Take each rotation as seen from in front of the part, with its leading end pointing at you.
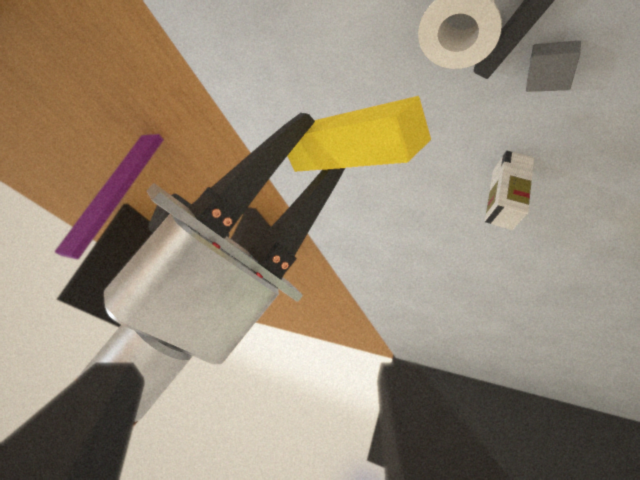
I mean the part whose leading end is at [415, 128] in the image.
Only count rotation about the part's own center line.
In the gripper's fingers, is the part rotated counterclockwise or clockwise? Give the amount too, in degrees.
clockwise, 20.5°
